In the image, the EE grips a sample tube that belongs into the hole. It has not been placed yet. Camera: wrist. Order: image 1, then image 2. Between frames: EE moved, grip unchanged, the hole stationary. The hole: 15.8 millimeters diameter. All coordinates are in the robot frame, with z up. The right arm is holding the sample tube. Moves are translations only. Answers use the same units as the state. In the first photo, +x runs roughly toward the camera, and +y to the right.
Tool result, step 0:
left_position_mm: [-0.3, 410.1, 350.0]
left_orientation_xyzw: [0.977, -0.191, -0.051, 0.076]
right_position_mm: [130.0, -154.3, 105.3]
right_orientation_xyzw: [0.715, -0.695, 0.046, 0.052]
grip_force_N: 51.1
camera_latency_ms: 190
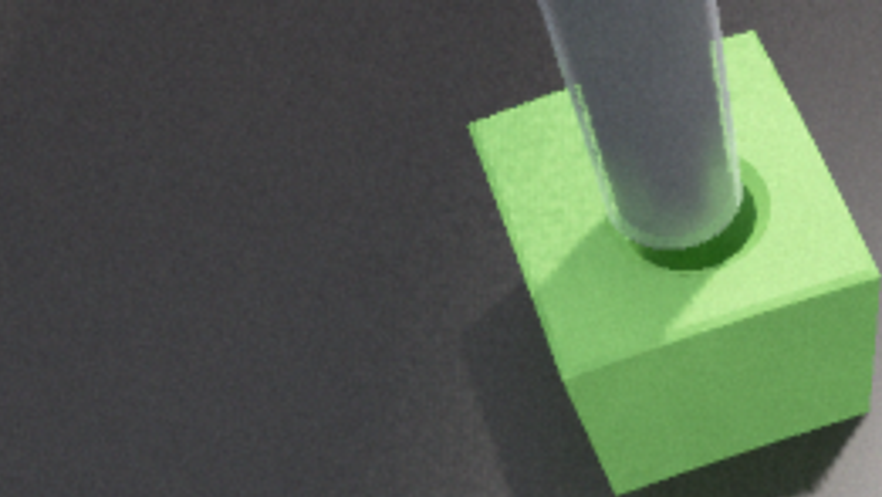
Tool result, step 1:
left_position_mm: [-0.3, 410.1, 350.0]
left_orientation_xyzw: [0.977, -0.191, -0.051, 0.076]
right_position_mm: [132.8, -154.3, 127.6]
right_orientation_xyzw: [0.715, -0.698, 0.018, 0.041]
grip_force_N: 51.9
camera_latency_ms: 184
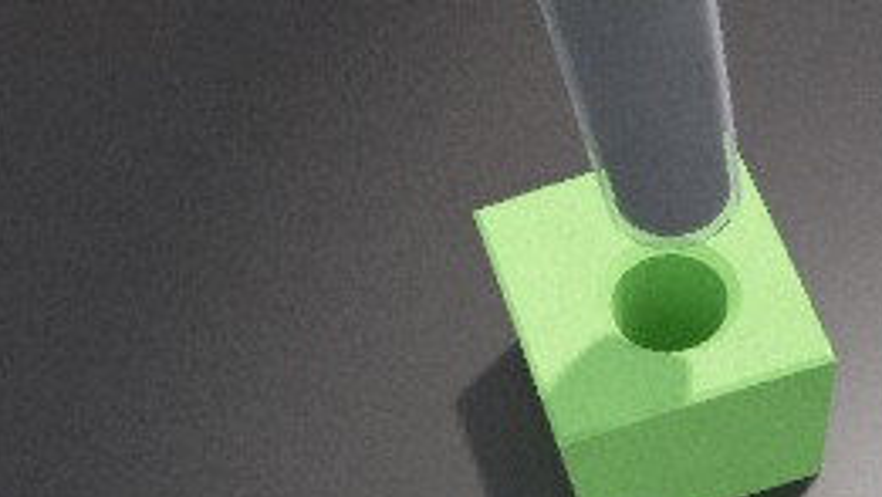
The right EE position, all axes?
[132.8, -154.3, 127.6]

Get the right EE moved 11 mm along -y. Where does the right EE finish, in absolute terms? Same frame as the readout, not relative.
[132.8, -165.3, 127.6]
